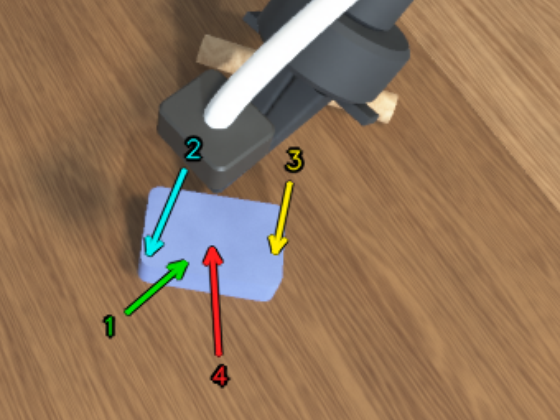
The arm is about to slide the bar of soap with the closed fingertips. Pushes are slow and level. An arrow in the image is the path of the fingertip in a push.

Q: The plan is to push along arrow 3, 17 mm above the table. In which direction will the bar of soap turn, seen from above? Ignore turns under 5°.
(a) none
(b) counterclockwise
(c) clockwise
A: c
